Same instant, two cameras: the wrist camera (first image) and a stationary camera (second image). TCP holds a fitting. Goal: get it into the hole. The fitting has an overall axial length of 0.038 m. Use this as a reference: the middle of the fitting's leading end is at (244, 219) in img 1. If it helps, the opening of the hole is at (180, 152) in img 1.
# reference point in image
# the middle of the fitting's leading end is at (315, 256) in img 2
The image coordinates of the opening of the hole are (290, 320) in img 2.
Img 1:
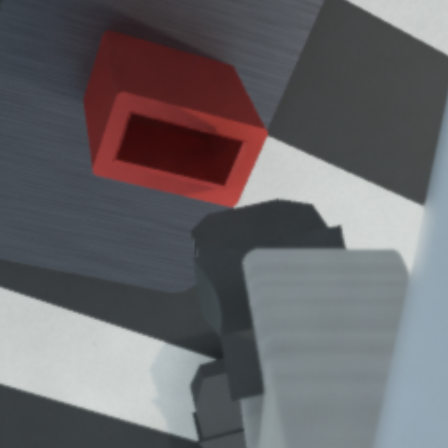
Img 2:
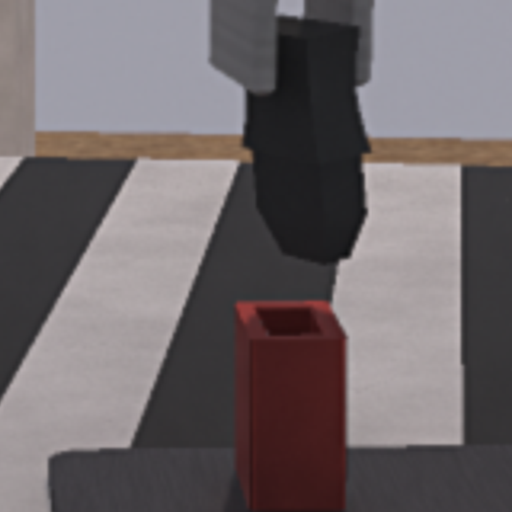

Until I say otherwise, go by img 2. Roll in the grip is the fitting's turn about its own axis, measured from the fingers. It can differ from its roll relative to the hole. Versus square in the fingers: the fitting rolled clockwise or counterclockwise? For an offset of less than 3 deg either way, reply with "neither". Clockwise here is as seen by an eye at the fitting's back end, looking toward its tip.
Counterclockwise
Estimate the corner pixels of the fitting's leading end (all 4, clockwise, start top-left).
(282, 254), (307, 247), (349, 258), (324, 265)
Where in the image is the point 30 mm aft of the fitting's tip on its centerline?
(298, 73)
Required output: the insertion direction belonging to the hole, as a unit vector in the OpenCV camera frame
[0.01, 0.99, 0.16]
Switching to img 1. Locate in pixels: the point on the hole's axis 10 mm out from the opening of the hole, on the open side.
(189, 182)
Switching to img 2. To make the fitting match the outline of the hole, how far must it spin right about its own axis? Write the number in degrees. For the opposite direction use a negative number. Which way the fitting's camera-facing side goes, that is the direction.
-28
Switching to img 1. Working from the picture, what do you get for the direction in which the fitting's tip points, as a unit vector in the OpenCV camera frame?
[-0.12, -0.49, 0.86]
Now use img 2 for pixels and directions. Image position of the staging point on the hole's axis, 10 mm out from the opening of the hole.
(290, 257)
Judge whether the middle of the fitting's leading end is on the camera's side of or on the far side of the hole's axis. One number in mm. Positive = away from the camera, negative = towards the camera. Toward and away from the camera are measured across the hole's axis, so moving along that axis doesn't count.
12.4
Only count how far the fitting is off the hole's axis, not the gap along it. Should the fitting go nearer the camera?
Yes
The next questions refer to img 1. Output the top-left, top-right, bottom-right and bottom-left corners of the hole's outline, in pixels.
(131, 114), (244, 143), (225, 187), (115, 161)
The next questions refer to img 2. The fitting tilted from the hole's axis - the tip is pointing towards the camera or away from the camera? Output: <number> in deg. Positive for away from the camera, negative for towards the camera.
2
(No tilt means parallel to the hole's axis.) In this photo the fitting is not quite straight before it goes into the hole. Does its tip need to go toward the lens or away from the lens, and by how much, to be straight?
Toward the lens, 2°
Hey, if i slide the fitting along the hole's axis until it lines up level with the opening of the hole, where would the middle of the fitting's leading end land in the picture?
(315, 302)
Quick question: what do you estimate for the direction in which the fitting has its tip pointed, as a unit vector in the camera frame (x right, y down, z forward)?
[0.11, 0.98, 0.19]
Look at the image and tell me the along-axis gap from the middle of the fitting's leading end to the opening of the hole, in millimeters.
7.6 mm
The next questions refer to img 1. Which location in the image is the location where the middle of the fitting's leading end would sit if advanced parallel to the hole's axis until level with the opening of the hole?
(234, 196)
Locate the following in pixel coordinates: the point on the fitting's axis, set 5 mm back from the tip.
(251, 233)
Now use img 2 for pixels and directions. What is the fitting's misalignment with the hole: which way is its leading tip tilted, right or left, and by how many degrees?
Right, 6 degrees
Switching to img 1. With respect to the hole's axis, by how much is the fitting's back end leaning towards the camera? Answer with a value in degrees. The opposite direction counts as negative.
6
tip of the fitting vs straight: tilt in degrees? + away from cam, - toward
+6°
